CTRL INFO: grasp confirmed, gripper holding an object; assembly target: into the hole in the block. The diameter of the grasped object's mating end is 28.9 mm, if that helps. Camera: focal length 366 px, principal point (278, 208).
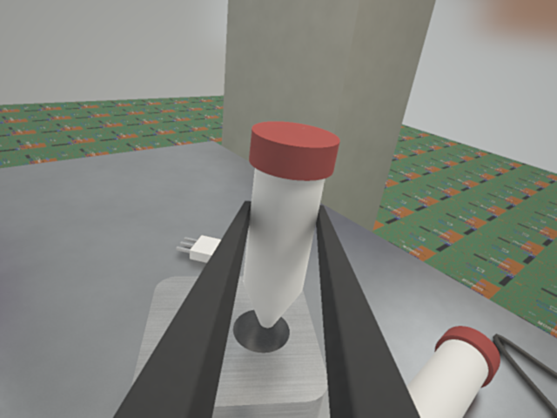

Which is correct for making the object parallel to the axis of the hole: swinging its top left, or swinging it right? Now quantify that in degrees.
Left, 1°
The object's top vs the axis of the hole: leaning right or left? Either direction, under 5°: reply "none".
none
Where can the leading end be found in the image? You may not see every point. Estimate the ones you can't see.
(266, 322)
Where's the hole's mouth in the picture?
(261, 329)
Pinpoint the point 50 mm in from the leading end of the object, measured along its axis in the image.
(279, 239)
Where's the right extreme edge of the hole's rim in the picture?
(289, 333)
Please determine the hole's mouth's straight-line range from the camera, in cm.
19.9 cm
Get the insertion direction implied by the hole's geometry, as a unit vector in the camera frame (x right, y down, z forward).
[-0.11, 0.88, 0.46]
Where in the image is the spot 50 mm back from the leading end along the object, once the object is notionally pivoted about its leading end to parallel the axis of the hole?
(277, 240)
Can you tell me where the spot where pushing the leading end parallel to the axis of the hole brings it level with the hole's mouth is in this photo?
(265, 329)
